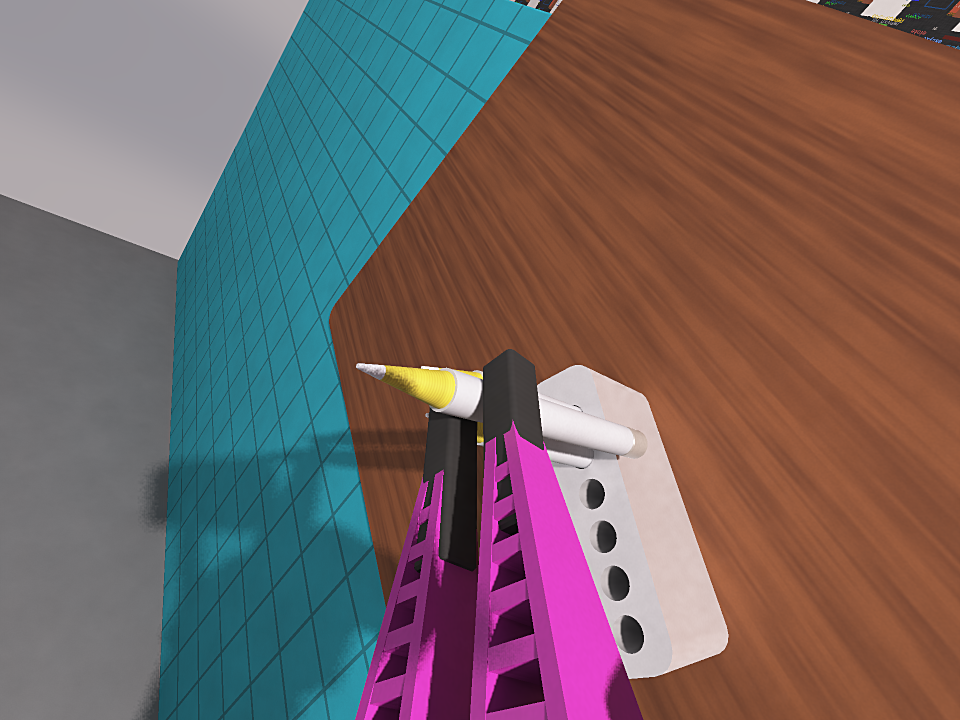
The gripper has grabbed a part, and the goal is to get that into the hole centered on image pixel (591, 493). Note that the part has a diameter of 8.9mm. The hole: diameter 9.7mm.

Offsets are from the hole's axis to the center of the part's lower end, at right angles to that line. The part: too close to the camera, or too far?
Too close
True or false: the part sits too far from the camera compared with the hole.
False
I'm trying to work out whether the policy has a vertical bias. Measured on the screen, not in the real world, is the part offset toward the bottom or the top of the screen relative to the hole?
Top
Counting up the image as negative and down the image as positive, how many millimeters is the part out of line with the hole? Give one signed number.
-18.2 mm
